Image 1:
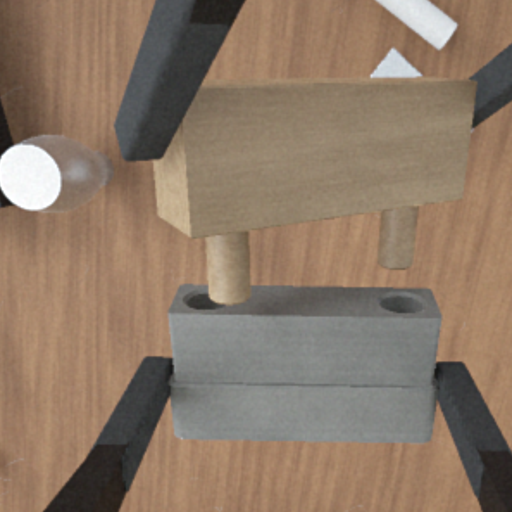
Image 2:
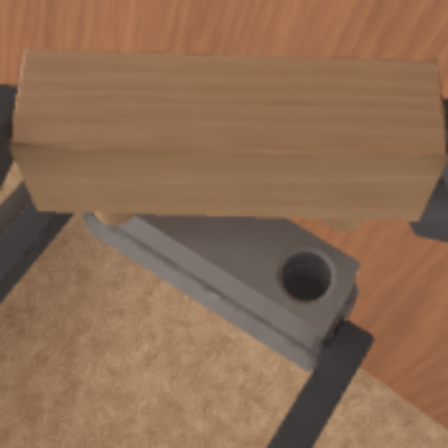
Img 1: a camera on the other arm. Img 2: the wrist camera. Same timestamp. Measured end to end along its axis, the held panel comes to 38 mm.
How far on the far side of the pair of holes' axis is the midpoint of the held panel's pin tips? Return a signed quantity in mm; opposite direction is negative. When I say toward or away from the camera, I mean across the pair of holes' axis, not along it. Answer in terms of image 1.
2.0
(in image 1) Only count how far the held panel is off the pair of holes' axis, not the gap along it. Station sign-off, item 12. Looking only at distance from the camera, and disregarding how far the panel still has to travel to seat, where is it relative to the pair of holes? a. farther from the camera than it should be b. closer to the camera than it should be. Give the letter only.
a
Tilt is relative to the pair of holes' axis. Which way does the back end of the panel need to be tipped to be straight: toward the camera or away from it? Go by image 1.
The back end needs to be tipped toward the camera.
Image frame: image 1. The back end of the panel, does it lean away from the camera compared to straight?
Yes
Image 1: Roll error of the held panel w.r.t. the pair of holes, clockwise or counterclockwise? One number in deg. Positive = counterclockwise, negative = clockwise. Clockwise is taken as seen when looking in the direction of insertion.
32
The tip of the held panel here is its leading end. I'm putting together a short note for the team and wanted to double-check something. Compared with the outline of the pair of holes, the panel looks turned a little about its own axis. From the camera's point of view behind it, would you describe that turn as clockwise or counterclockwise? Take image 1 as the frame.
Counterclockwise
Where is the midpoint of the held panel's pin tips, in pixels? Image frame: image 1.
(318, 280)
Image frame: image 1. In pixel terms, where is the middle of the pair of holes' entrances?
(305, 300)
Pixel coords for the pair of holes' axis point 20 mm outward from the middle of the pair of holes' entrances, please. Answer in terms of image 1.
(307, 205)
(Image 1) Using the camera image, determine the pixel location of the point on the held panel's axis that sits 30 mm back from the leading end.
(322, 126)
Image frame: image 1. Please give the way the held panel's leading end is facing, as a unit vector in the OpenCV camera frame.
[-0.01, 0.89, 0.45]
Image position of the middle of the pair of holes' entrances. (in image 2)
(211, 217)
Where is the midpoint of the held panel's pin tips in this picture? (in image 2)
(229, 208)
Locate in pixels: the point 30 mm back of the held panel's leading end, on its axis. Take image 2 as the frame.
(230, 127)
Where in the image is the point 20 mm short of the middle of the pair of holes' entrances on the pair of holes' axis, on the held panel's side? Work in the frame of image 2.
(205, 174)
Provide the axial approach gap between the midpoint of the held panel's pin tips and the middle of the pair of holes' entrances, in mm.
3.6 mm
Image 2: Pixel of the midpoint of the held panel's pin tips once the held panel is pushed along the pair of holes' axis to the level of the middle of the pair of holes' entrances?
(229, 215)
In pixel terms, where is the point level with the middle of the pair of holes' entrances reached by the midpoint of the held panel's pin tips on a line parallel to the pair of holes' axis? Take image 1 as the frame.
(318, 296)
